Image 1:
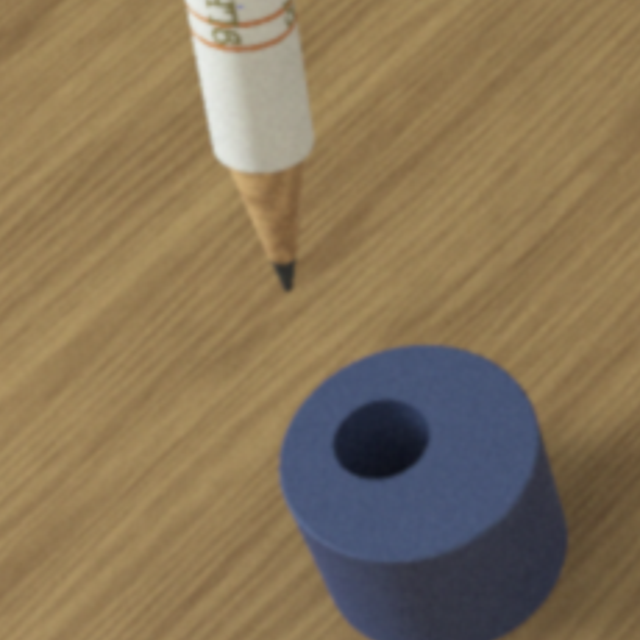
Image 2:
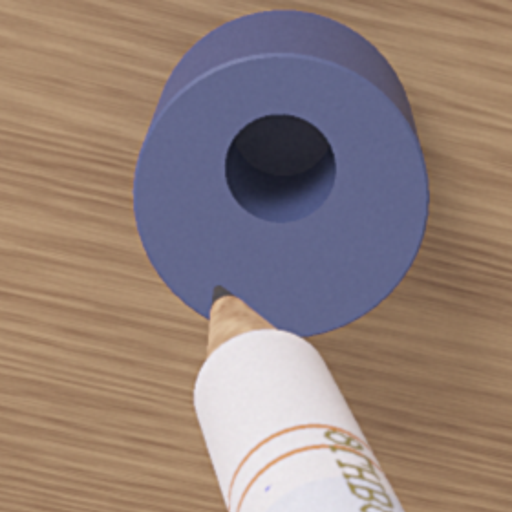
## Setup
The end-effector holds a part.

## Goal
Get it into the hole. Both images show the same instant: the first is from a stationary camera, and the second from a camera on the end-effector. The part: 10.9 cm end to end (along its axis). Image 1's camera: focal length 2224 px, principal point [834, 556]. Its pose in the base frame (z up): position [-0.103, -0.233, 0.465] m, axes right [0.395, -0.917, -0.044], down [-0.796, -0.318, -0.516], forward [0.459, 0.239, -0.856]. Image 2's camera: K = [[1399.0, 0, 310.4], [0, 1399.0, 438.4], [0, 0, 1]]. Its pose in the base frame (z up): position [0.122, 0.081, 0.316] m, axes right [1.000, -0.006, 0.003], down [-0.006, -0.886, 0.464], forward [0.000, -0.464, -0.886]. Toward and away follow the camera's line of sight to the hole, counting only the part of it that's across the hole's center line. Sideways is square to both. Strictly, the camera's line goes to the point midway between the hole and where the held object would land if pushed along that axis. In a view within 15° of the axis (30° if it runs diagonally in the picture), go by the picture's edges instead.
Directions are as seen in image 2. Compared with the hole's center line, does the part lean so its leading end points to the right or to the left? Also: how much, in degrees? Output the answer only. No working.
Left, 12 degrees

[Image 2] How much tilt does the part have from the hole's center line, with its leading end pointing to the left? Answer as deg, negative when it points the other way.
12
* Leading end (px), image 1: [288, 289]
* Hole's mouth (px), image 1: [381, 439]
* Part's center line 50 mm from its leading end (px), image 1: [255, 89]
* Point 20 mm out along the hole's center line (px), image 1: [362, 389]
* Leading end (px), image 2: [218, 290]
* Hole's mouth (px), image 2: [280, 169]
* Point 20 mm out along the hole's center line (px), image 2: [278, 199]
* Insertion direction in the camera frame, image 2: [0.00, -0.46, 0.89]
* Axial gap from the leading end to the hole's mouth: 67.3 mm
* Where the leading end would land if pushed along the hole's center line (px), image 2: [237, 168]
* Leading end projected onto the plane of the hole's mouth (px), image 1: [362, 468]
